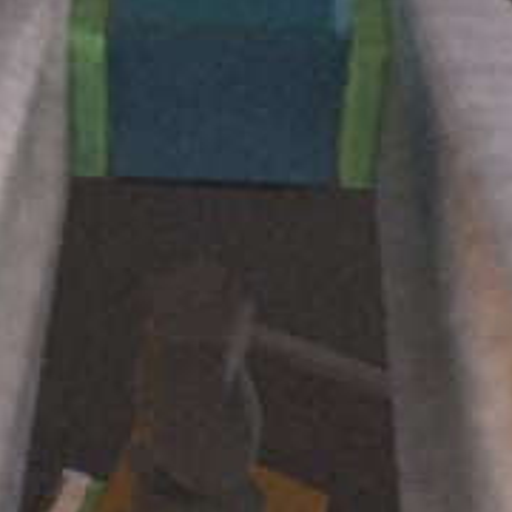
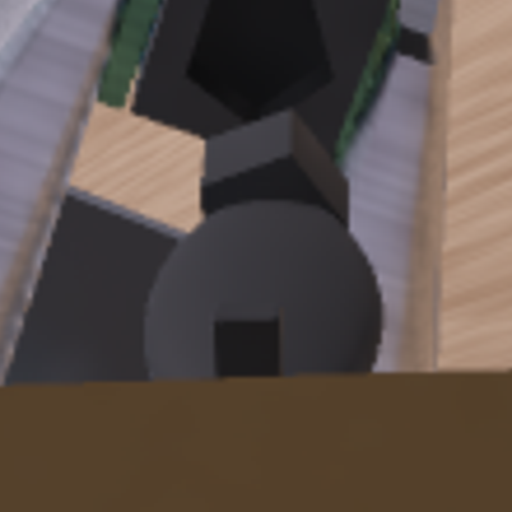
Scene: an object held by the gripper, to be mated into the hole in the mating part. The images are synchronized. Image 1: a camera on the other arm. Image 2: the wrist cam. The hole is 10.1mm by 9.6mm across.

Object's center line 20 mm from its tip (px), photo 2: x=264, y=302
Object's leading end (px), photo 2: x=270, y=180
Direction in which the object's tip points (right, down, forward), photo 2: [0.04, -0.56, 0.83]
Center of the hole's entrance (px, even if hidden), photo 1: x=223, y=154
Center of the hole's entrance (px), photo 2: x=260, y=52
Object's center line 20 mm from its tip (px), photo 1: x=196, y=404
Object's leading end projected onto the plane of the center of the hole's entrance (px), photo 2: x=271, y=93
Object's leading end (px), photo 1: x=197, y=303
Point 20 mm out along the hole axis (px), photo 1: x=218, y=278

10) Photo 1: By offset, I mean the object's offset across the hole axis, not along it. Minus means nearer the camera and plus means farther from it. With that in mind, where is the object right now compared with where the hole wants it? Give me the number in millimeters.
-2.3 mm

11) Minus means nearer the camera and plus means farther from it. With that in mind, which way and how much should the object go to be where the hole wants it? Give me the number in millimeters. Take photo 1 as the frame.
+2.3 mm
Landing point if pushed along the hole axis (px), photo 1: x=199, y=180

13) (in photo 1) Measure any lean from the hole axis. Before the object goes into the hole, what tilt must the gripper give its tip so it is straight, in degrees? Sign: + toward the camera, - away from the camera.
+2.2°

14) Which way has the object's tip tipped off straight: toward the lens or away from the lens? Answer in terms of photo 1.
Away from the lens, by 2.2°.

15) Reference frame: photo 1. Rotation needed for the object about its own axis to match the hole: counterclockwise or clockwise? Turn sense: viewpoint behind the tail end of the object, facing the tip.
Clockwise
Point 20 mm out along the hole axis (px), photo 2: x=258, y=135

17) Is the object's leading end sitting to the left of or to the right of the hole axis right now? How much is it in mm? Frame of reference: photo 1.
1.6 mm left

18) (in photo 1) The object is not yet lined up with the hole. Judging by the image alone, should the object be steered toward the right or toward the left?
Toward the right

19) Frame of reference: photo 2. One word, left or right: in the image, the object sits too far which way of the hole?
right

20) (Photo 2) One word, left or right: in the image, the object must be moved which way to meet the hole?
left
